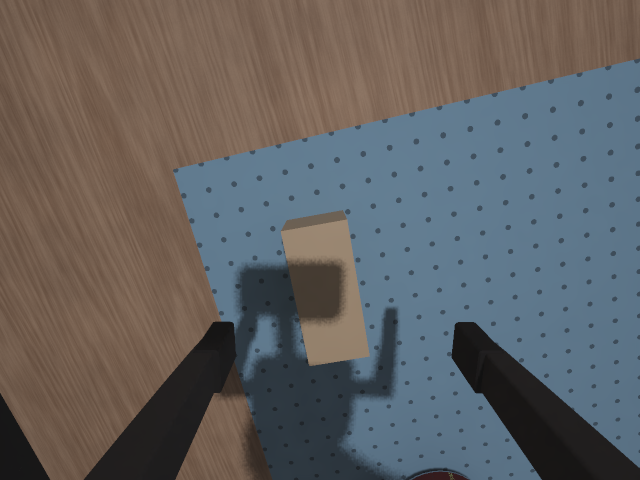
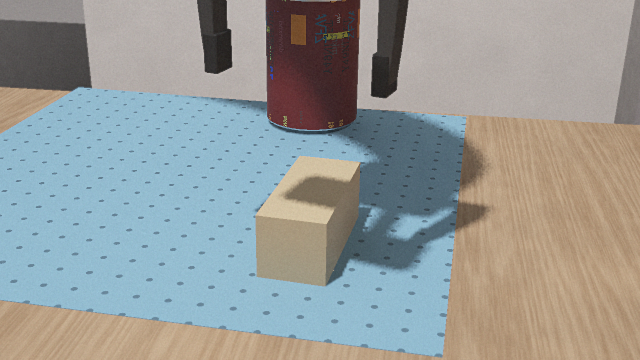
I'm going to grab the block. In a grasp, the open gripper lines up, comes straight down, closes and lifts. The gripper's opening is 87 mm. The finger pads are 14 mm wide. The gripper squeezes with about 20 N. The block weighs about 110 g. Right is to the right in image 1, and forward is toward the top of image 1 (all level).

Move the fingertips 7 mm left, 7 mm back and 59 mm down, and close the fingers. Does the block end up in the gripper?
No
